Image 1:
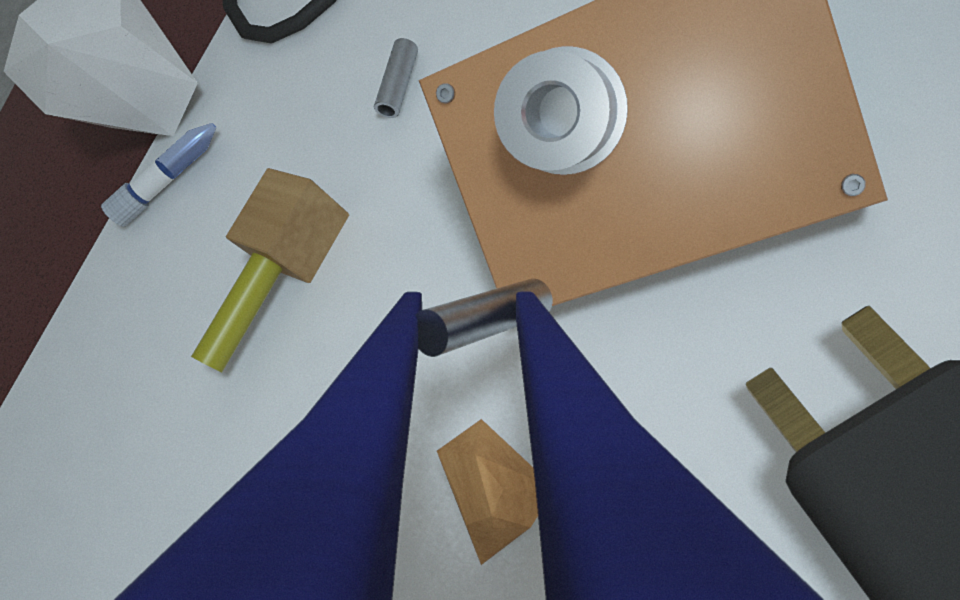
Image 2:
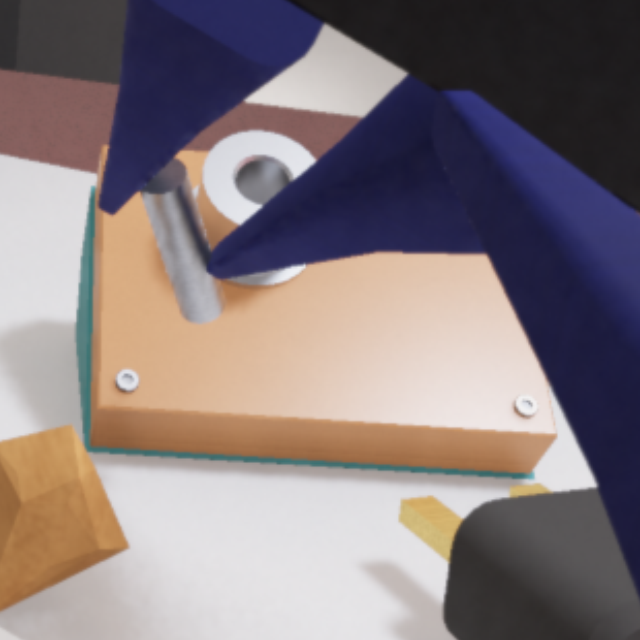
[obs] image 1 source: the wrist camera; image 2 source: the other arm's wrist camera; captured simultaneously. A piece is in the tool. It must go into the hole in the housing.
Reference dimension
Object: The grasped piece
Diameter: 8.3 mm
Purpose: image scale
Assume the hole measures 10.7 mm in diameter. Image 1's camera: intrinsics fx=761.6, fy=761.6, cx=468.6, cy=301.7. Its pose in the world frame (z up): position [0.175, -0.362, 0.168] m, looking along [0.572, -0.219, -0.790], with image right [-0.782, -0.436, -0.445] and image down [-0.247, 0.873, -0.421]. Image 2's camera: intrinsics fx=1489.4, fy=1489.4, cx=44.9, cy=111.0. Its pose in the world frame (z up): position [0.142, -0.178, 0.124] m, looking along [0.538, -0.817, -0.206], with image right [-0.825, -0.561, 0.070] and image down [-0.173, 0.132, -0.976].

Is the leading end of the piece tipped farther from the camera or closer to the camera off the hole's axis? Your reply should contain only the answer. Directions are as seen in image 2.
Closer
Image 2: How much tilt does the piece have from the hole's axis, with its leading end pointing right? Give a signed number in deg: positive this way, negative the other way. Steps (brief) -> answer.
Leading end at (202, 304)
30 mm back along its center line: (166, 189)
If it were straight, that would be at (229, 208)
The difference has a component of 66.4 px left
At about 6.27 px/mm, that's 66.4 / 6.27 = 10.6 mm
Its back end leans asin(10.6 / 30) = 21° that way, so its leading end points right
Answer: 21
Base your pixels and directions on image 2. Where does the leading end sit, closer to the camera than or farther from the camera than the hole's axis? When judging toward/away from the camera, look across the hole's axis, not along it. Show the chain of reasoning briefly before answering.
Leading end at (202, 304), hole at (263, 179)
Gap along the axis ≈ 9.0 mm
Pushed straight in, it lands at (195, 330)
Its miss has a component of 163.6 px closer to the camera
Scale that way ≈ 4.43 px/mm
Offset = 163.6 / 4.43 = 36.9 mm
Answer: Closer
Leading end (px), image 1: (535, 298)
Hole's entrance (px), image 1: (550, 111)
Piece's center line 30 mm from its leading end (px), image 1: (441, 329)
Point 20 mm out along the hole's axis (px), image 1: (529, 111)
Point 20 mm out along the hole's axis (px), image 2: (282, 116)
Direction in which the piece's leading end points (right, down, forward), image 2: [0.27, 0.71, 0.66]
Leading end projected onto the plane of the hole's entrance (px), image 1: (543, 289)
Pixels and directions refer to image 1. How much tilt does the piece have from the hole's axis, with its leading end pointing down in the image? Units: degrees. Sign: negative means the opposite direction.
1
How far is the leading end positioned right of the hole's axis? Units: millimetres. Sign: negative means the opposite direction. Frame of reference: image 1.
-0.5
